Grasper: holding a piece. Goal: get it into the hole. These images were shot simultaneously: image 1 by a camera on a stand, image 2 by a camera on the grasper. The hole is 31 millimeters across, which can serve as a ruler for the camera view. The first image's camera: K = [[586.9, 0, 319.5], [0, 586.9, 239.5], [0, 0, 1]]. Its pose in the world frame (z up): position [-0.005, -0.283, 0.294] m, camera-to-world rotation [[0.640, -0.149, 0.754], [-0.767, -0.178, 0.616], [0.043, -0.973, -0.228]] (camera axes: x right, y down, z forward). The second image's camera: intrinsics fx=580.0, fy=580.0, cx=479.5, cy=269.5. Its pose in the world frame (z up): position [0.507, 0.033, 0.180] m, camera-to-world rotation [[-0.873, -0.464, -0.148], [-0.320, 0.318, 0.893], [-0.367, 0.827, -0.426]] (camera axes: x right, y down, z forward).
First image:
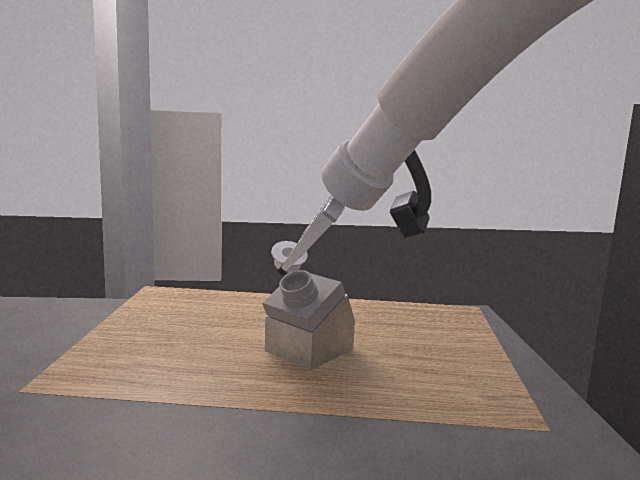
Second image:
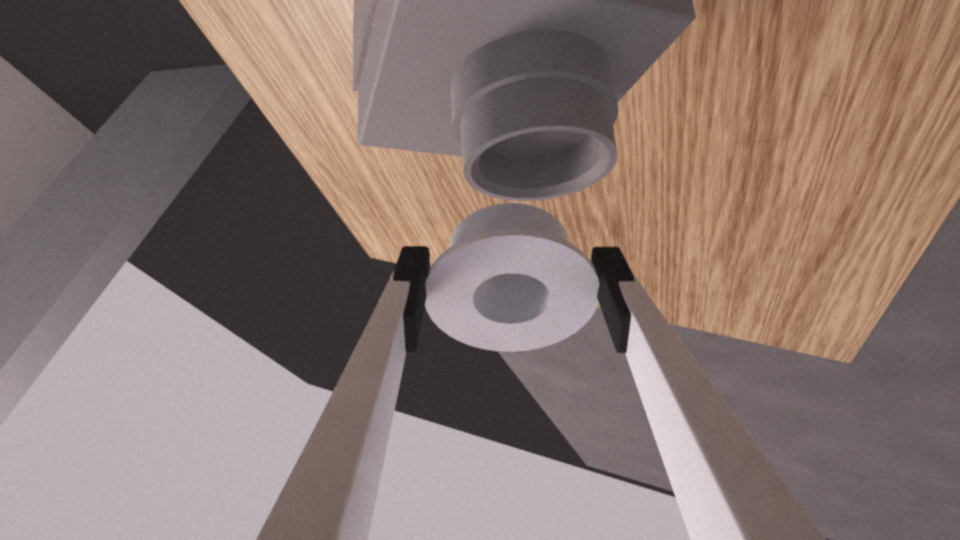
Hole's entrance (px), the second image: (539, 168)
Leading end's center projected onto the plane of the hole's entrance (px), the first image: (291, 275)
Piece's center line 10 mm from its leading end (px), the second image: (510, 277)
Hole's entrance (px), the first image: (295, 280)
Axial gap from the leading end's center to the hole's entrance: 1.84 cm
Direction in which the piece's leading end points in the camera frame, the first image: [-0.19, 0.77, 0.61]
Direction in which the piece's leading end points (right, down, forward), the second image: [0.01, -0.72, 0.69]

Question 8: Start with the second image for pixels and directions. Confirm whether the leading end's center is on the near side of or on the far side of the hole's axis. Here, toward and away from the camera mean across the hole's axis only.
Far side

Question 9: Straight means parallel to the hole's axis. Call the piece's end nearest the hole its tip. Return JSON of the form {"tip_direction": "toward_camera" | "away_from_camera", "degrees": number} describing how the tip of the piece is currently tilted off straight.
{"tip_direction": "away_from_camera", "degrees": 26}

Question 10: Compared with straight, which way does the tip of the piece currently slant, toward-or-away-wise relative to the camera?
Away from the camera
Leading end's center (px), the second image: (509, 249)
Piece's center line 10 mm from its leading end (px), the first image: (288, 257)
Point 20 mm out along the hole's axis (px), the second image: (547, 241)
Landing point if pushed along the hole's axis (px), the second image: (504, 184)

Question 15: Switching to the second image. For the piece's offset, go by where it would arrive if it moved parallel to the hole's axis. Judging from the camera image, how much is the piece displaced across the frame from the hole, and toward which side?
9.6 mm toward the left

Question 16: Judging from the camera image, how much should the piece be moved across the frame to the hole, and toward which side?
9.6 mm toward the right
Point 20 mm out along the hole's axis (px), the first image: (290, 267)
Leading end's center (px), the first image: (287, 263)

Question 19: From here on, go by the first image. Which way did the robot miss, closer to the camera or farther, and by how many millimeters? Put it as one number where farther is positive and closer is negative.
+11.8 mm

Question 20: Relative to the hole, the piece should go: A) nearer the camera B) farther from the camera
A

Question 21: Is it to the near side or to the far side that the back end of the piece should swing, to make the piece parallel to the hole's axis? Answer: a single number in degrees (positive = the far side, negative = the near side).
11

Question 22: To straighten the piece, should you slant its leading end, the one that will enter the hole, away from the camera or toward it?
toward
